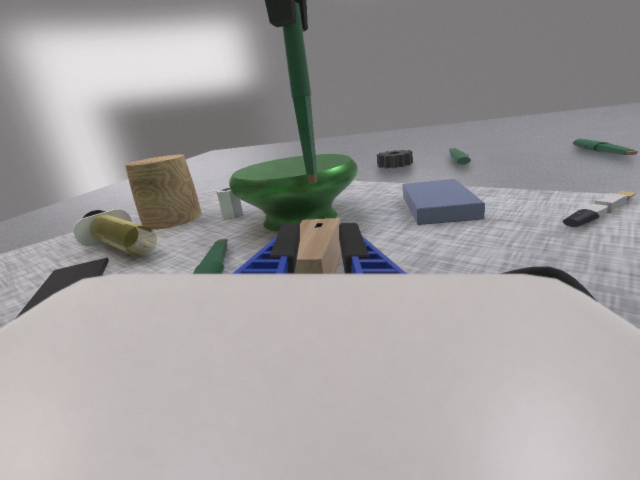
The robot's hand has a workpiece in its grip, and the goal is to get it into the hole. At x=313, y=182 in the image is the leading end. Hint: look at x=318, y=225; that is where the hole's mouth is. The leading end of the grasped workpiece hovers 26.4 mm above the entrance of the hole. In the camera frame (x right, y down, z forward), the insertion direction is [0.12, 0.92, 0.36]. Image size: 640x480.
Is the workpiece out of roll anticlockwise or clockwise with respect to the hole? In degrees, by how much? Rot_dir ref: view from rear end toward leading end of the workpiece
Unclear from this view: probably between 7° clockwise and 28° anticlockwise. A closer look or another angle would help.
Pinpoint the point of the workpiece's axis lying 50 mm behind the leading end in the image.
x=300, y=88
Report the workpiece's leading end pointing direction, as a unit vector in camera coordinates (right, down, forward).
[0.12, 0.92, 0.36]
